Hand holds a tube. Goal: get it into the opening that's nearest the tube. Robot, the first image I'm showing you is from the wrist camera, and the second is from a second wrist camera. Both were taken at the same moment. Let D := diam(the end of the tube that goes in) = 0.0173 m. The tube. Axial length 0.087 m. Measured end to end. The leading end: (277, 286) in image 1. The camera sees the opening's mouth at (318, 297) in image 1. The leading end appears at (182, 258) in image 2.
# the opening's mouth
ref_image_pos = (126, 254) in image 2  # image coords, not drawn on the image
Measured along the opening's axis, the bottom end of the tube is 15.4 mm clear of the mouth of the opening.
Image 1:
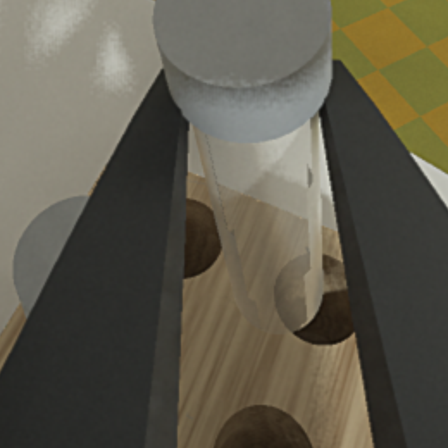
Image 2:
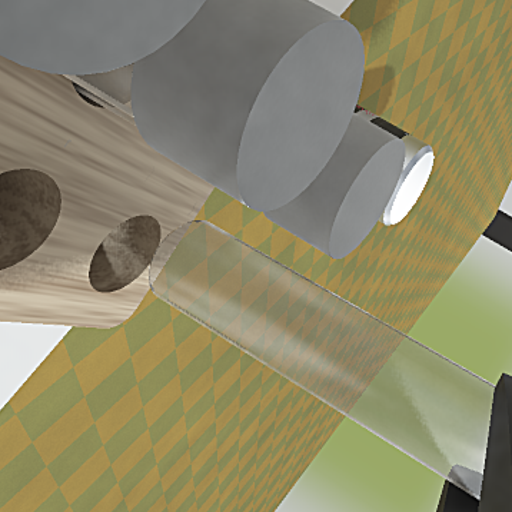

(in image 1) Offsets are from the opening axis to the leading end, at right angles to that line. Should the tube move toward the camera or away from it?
away
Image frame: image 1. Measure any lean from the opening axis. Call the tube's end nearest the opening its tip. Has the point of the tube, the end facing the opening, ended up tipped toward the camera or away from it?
Away from it
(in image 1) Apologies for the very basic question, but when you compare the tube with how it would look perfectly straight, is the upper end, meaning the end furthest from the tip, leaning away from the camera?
No
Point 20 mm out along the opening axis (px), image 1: (325, 248)
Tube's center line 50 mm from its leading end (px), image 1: (261, 162)
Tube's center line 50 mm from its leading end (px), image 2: (396, 386)
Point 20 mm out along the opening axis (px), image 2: (203, 302)
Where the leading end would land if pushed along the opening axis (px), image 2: (120, 218)
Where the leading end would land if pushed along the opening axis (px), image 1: (275, 322)
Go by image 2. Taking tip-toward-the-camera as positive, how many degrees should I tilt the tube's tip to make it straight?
8 degrees
